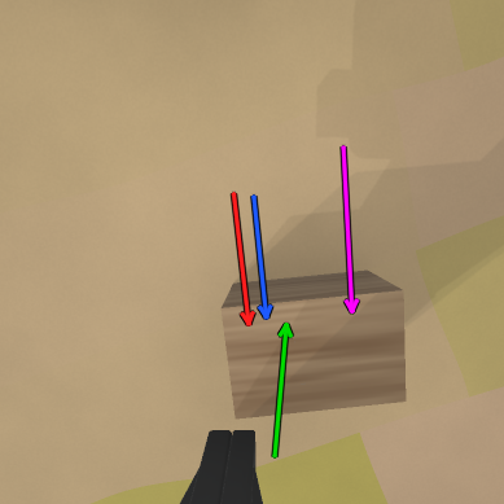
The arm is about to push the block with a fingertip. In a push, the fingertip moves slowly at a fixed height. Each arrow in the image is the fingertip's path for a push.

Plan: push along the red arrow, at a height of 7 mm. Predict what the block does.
It slides, and turns counterclockwise by about 35° (seen from above).
